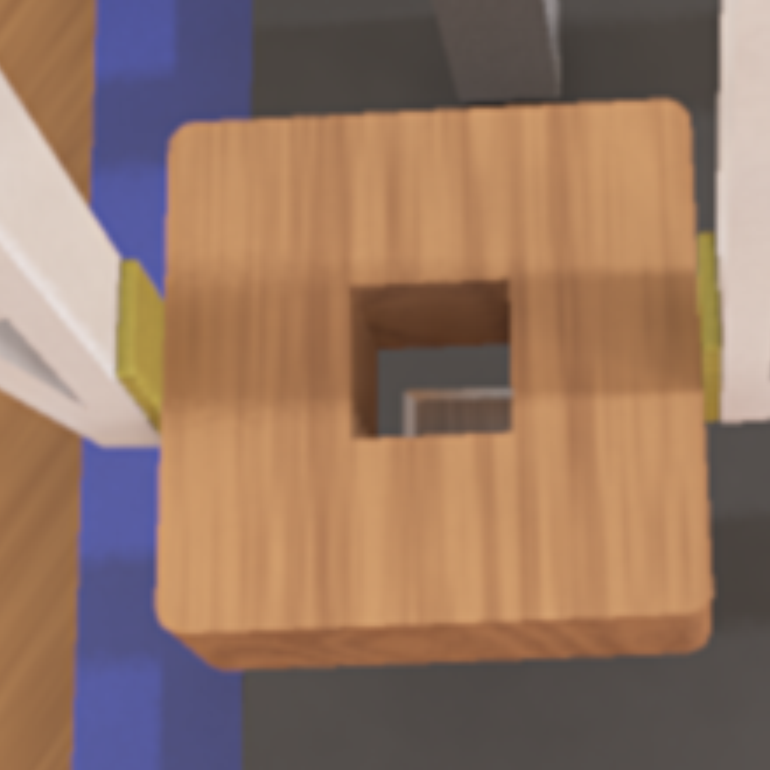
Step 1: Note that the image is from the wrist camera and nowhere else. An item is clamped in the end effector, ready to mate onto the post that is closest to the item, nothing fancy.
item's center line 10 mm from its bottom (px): (436, 374)
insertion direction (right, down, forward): [0.05, 0.21, 0.98]
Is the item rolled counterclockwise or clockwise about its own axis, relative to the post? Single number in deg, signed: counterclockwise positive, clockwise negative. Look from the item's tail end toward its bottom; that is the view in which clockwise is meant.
1
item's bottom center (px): (452, 417)
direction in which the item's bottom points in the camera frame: [0.05, 0.28, 0.96]
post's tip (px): (468, 451)
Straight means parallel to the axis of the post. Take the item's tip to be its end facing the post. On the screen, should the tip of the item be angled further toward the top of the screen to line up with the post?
Yes
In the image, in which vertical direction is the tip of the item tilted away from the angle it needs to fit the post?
Down
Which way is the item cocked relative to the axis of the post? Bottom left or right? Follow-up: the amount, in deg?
0 degrees
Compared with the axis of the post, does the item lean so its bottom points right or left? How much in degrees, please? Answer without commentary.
0 degrees
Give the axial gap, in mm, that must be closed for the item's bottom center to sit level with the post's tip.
Unclear when looking along the axis: probably 4 to 21 mm. A look from the side would help.
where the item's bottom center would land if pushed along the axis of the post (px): (467, 451)
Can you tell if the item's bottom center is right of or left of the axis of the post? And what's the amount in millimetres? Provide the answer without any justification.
0 mm
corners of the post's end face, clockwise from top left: (414, 400), (522, 396), (523, 502), (414, 505)
